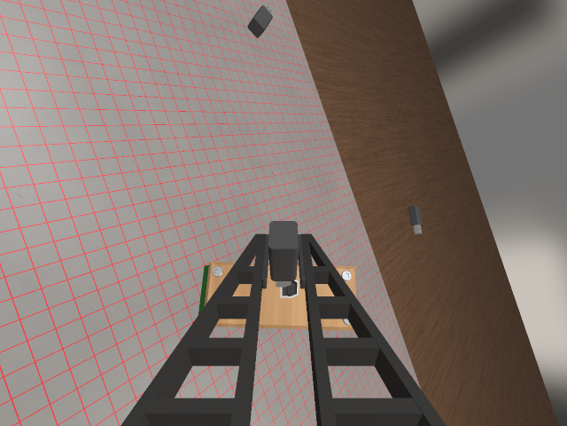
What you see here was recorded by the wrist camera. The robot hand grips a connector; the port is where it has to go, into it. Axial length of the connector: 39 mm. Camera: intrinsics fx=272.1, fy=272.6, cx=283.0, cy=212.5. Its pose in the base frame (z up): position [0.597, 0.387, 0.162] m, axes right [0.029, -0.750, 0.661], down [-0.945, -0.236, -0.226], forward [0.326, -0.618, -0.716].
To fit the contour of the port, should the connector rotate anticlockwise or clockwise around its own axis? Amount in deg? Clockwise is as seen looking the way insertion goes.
Clockwise, 1°

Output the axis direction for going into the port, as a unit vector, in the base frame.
[0.00, -0.65, -0.76]

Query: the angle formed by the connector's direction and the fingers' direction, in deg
69°

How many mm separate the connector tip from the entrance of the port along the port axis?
Unclear when looking along the axis: probably 0 to 15 mm. A look from the side would help.

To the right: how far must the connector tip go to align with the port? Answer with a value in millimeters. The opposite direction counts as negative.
+3.4

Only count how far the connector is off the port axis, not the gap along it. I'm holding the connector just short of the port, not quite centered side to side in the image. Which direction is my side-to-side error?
Leftward.

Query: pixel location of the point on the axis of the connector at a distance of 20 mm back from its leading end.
[283, 259]

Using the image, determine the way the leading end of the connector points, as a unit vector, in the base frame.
[-0.35, -0.63, -0.70]

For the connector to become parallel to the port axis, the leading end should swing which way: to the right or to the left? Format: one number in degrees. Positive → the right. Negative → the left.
-1

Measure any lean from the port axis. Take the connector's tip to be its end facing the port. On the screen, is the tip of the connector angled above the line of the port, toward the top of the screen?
No

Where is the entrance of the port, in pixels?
[289, 287]

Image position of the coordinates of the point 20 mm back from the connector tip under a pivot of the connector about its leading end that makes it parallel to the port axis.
[284, 275]

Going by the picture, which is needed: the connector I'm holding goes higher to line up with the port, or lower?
lower

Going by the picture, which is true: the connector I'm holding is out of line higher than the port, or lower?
higher

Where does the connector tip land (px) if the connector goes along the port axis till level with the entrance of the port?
[283, 281]

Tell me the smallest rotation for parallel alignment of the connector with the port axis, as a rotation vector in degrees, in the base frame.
[2, -16, 13]
